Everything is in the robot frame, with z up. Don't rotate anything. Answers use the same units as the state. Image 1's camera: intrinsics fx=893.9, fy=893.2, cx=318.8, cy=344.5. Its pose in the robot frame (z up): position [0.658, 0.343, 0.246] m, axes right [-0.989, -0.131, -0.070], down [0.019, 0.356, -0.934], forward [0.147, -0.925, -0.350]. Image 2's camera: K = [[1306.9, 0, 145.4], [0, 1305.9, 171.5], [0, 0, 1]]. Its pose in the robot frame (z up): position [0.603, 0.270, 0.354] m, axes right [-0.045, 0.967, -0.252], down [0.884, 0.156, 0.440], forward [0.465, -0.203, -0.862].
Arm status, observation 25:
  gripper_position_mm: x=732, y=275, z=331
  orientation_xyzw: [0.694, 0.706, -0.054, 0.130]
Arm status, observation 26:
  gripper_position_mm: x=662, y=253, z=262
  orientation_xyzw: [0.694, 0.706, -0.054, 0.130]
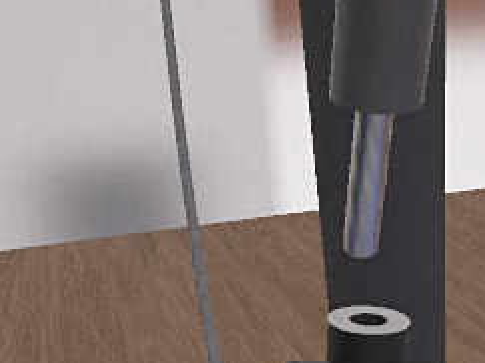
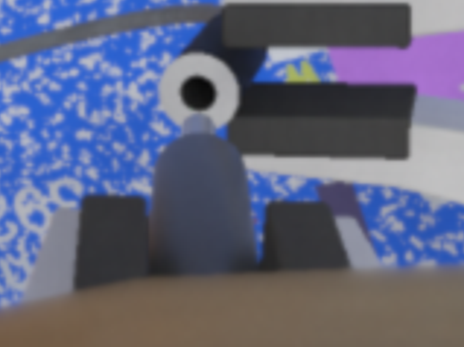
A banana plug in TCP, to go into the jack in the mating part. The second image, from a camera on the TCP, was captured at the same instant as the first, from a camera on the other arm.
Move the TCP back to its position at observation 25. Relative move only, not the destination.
x=70, y=22, z=69
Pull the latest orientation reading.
[0.694, 0.706, -0.054, 0.130]
